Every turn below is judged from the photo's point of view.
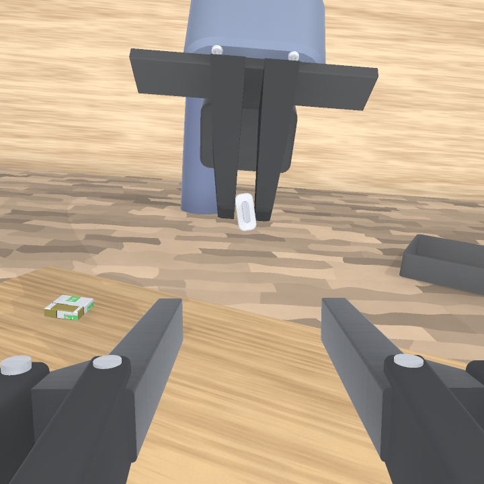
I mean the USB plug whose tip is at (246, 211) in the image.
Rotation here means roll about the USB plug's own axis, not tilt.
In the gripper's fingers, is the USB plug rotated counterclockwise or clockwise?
counterclockwise
